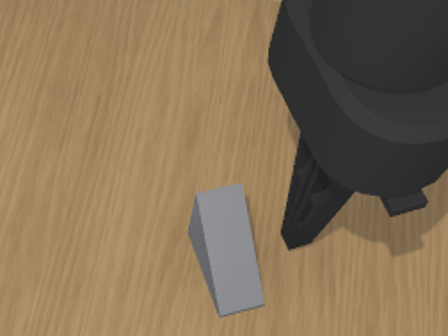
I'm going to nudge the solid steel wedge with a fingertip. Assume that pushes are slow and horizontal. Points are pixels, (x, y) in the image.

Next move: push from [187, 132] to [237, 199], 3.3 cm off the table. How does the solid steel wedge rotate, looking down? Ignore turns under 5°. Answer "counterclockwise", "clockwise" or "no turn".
clockwise
